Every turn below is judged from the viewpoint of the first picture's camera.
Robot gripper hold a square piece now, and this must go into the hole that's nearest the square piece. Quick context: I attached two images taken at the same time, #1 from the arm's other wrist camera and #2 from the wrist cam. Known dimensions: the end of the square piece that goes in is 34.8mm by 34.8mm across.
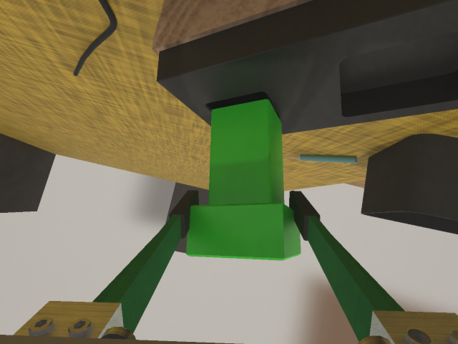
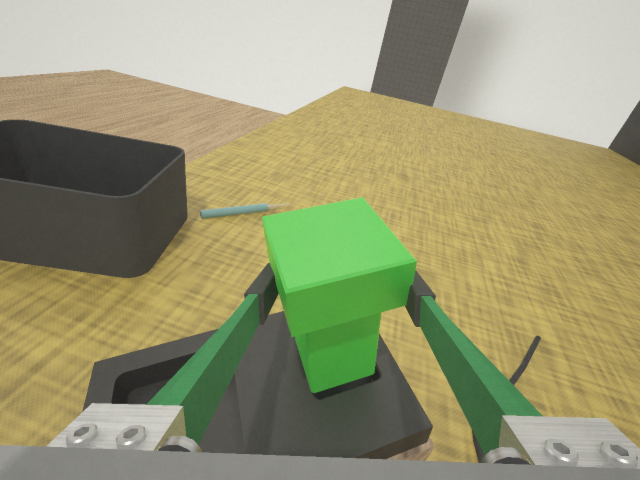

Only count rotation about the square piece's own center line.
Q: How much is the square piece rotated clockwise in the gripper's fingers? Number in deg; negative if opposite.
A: -20
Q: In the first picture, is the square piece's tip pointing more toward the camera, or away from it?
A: Away
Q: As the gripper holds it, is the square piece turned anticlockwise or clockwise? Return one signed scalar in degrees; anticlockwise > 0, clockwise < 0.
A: +20
